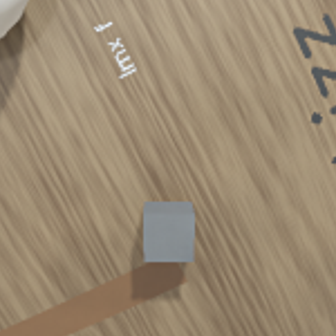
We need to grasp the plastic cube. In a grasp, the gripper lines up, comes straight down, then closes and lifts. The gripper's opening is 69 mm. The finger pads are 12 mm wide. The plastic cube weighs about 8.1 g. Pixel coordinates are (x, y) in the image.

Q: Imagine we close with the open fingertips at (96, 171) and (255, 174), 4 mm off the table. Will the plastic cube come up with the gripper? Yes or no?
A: No
